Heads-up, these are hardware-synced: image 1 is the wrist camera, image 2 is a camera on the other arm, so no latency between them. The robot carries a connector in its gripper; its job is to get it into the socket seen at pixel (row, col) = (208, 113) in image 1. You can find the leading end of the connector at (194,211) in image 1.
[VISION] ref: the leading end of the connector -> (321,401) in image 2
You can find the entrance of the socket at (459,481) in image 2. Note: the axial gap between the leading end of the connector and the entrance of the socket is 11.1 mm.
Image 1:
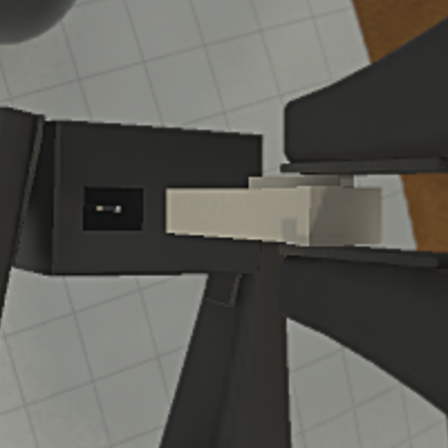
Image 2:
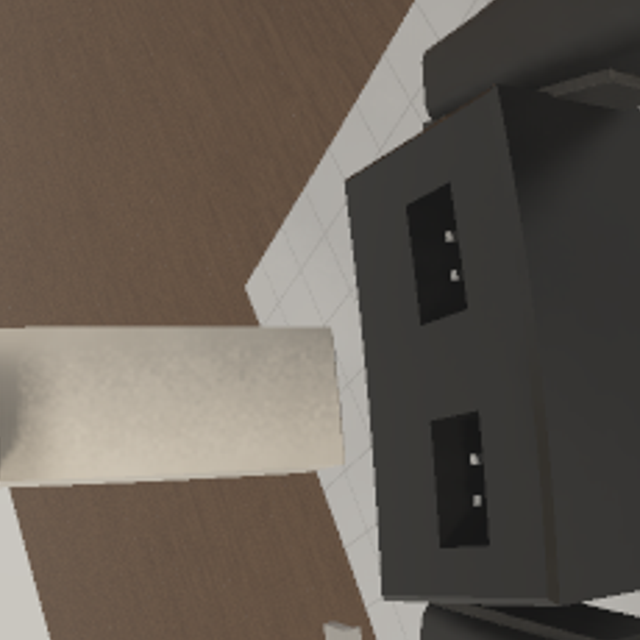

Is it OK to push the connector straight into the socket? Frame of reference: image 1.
Not yet. Shift the connector 6.0 mm closer to the camera. Then guide it straight in.
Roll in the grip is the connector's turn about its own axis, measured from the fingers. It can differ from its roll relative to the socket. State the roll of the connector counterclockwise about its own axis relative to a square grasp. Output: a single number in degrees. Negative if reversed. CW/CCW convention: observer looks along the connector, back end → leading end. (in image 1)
+1
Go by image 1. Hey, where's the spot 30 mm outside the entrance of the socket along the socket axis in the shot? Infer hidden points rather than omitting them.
(245,215)
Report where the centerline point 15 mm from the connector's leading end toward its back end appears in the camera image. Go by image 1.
(265,213)
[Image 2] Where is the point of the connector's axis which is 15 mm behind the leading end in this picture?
(111,407)
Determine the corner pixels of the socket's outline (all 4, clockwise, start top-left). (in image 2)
(430,421), (478,410), (489,546), (439,548)
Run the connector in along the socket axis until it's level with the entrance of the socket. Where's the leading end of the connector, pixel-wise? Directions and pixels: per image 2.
(451,398)
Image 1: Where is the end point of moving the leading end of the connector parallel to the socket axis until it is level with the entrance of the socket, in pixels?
(151,209)
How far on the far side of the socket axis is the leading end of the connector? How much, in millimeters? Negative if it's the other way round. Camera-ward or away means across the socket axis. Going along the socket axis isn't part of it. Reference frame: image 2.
+0.5
